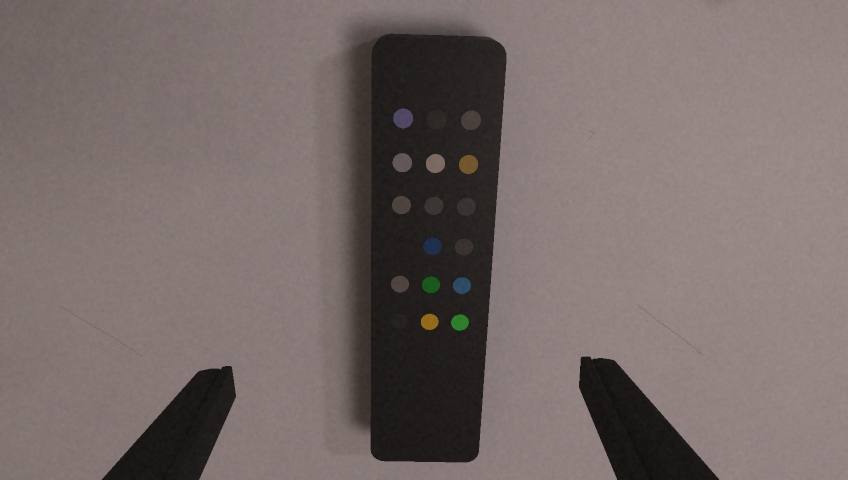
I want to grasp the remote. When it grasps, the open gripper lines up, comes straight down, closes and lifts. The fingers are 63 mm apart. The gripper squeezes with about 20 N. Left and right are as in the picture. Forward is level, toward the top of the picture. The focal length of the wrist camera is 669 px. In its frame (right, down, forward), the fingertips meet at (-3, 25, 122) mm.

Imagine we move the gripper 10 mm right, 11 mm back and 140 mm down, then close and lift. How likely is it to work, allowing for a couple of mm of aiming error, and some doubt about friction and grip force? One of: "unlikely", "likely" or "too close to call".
likely

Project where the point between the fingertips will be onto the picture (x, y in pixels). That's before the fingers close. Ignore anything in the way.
(438, 205)

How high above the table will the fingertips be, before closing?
9 mm
